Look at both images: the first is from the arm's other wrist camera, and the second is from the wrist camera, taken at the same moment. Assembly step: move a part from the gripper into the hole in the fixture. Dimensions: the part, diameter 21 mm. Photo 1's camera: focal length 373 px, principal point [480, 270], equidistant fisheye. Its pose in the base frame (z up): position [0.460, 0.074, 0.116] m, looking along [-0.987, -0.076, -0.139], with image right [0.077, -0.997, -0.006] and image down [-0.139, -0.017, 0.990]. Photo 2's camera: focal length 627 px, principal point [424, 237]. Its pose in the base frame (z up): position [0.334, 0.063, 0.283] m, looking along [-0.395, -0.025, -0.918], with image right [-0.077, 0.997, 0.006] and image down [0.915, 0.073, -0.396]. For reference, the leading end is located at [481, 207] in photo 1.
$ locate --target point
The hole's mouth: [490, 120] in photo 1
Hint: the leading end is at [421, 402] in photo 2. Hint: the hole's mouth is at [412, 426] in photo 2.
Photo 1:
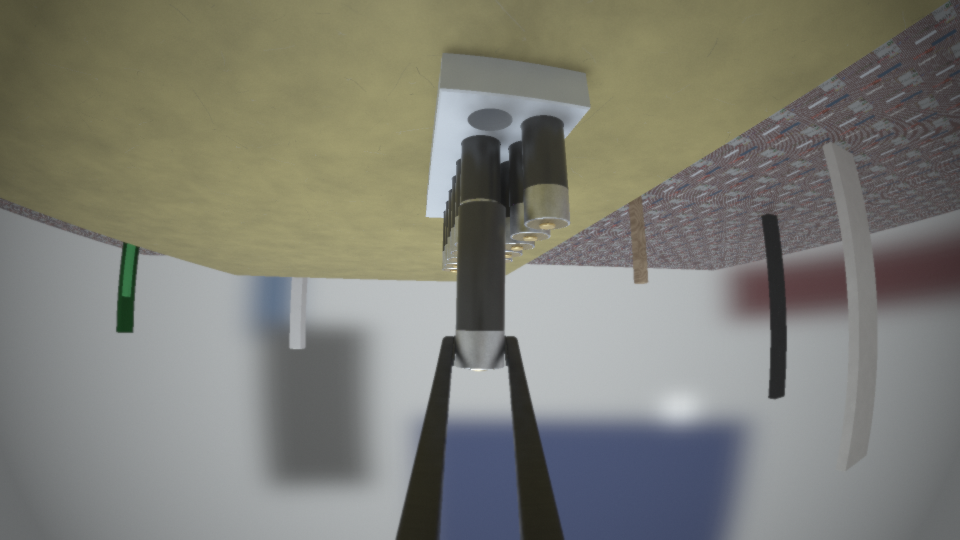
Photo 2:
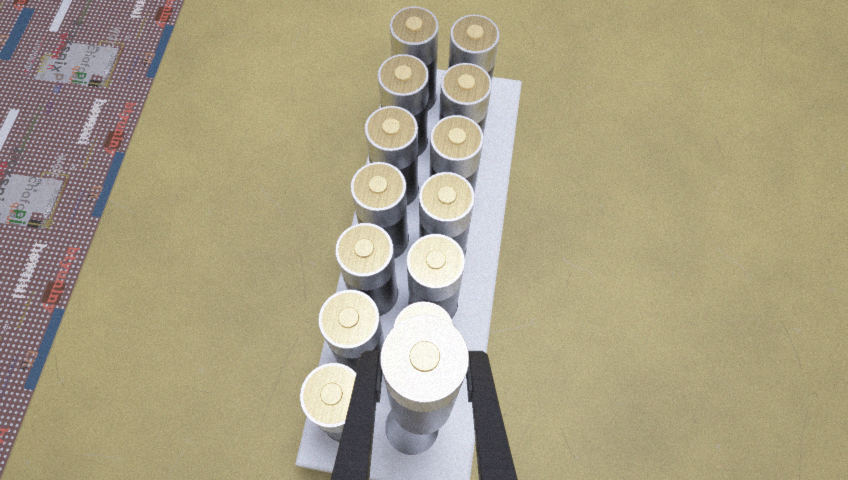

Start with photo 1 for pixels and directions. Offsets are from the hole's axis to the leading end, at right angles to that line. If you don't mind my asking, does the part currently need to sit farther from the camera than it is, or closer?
closer
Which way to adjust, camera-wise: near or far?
Near.
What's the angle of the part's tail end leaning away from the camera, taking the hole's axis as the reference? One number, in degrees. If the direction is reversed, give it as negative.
0.0
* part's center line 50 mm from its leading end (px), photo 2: [423, 373]
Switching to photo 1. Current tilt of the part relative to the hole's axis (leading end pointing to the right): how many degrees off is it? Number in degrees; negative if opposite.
0.5
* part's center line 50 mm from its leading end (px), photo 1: [480, 320]
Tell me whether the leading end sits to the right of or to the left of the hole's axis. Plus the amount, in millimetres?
left, 4 mm
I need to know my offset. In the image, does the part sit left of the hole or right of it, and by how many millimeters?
Left of it, 4 mm
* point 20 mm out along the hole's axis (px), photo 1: [490, 157]
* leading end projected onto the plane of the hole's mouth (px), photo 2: [421, 419]
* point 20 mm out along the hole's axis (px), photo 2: [411, 420]
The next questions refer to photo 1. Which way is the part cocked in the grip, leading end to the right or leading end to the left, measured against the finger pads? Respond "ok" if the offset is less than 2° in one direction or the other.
ok
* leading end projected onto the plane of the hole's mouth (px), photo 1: [482, 123]
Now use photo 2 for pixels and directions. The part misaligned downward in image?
No
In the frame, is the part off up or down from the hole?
up
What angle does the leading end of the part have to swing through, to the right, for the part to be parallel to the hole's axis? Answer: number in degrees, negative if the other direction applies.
0.5
